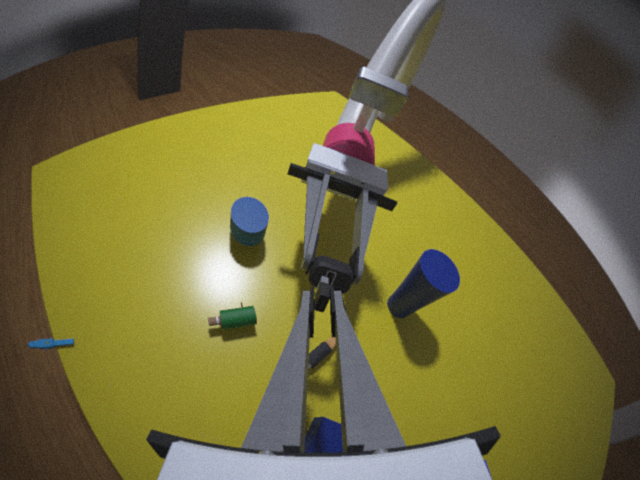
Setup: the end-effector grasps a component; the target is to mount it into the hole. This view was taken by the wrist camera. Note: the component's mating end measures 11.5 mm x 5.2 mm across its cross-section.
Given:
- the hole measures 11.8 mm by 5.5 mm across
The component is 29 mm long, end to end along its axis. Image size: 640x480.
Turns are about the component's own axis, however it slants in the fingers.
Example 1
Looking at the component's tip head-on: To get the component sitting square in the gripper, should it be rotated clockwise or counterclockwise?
Clockwise
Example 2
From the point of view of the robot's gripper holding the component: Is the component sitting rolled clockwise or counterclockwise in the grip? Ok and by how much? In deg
Clockwise, 20.5°
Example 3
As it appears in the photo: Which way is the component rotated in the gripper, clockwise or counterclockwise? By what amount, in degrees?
Clockwise, 20.5°
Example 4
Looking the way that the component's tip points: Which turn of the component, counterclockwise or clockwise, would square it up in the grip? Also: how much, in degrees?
Counterclockwise, 20.5°
